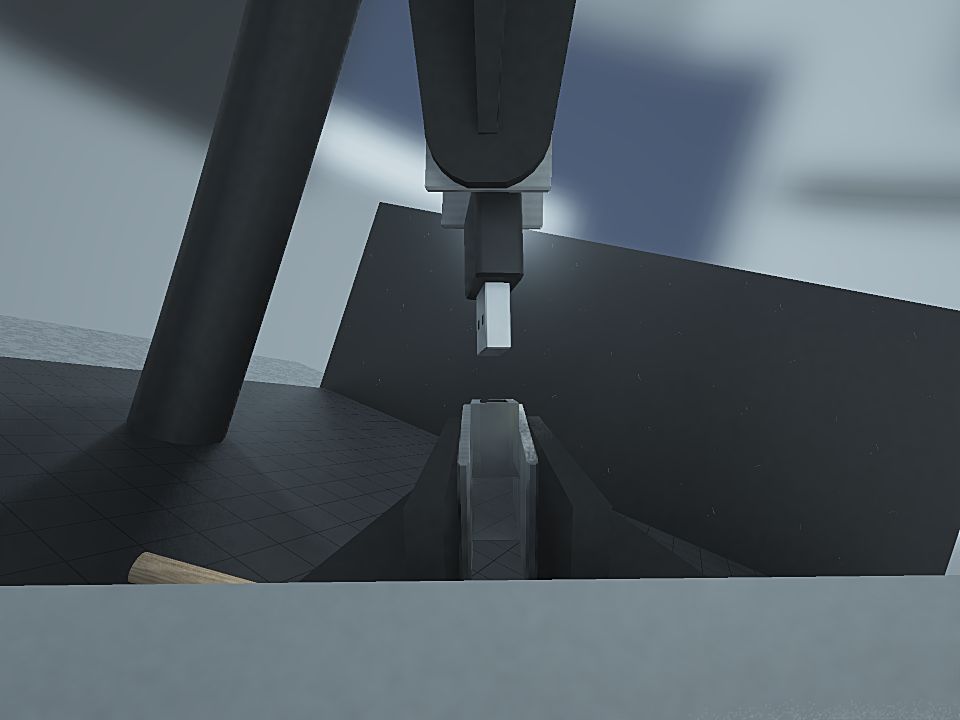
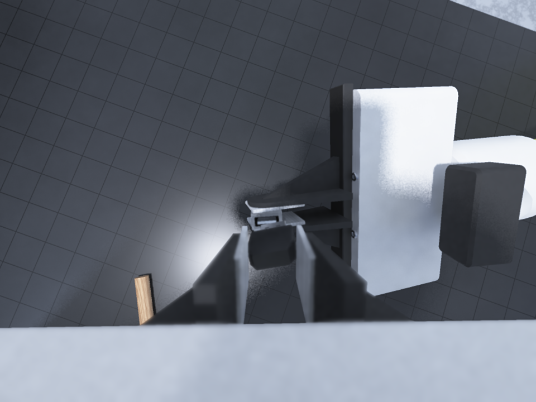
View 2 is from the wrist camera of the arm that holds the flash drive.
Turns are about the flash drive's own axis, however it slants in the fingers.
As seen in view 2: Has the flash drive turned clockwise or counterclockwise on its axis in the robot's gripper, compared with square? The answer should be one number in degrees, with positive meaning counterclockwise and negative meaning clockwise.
12

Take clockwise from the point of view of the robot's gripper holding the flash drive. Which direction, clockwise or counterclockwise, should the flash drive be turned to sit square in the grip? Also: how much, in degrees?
Clockwise, 12°

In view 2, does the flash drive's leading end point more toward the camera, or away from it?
Away

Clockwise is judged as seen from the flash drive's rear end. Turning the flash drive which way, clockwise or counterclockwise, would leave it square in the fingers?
Clockwise
